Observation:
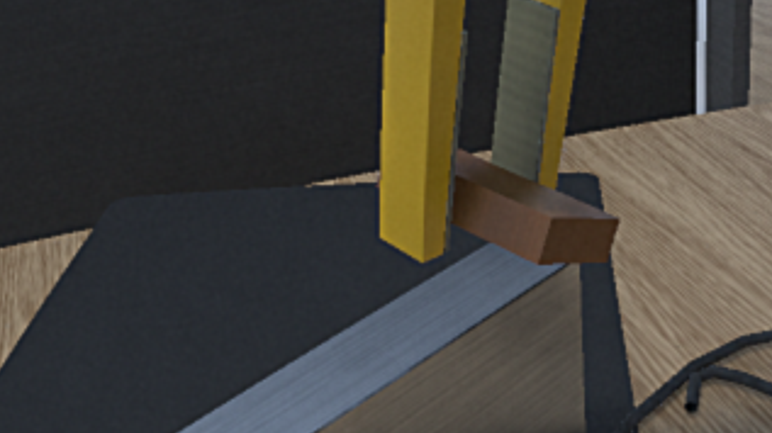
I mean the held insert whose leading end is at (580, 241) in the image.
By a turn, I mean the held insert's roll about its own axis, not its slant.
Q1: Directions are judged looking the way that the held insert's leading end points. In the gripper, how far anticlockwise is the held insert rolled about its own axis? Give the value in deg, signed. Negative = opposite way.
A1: 18

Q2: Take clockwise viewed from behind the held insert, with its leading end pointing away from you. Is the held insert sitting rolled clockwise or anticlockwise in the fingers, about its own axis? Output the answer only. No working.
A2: anticlockwise

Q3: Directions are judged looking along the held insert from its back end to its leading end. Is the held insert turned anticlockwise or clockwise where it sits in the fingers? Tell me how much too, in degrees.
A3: anticlockwise, 18 degrees
